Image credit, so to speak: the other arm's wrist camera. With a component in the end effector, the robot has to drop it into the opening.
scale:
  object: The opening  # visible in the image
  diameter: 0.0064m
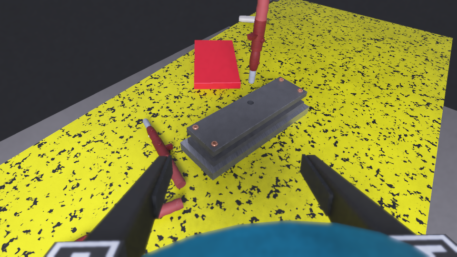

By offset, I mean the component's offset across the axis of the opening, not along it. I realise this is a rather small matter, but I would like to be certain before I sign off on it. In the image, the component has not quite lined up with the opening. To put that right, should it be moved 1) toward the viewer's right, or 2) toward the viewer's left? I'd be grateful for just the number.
1
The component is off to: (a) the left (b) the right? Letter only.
a
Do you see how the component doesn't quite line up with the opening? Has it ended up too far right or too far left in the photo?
It's ended up too far left.
